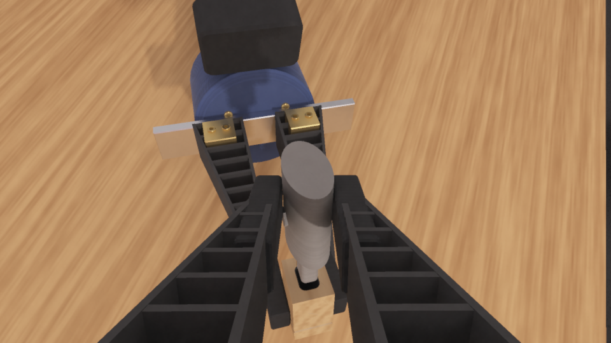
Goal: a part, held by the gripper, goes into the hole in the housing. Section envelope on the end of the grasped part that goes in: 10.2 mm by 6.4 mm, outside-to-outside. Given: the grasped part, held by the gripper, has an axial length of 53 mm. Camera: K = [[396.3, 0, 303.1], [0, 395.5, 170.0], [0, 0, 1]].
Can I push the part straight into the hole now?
Yes. It's lined up and straight, so guide it straight in.
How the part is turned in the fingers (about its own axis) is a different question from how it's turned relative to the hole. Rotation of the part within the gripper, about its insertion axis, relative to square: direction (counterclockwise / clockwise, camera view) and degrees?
counterclockwise, 15°
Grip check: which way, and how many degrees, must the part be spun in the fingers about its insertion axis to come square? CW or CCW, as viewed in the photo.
CW 15°
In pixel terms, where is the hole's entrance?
(307, 276)
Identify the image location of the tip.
(306, 271)
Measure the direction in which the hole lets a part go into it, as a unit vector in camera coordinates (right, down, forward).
[0.01, 0.75, 0.66]
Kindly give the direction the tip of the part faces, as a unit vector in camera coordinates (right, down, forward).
[0.01, 0.75, 0.66]
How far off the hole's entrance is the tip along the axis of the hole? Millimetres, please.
3.5 mm
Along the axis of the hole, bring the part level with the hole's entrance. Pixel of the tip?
(307, 276)
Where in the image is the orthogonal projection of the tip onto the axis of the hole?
(306, 271)
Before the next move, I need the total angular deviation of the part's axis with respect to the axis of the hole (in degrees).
0
